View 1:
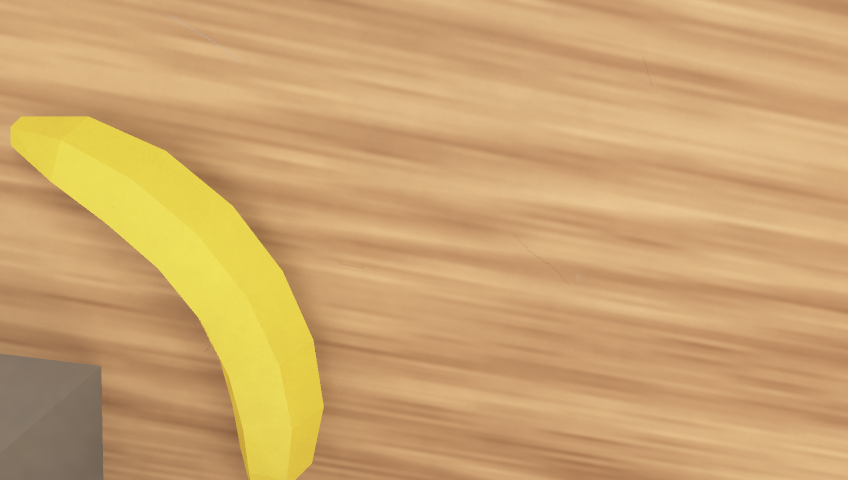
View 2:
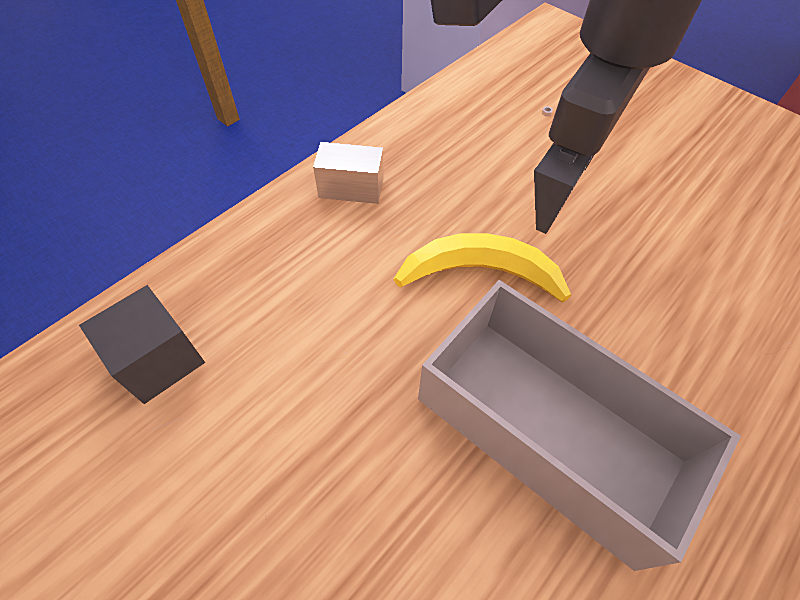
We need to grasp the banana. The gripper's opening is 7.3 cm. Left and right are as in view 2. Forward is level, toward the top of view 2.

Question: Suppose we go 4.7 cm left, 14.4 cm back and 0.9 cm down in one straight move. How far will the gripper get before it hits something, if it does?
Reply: About 5.8 cm
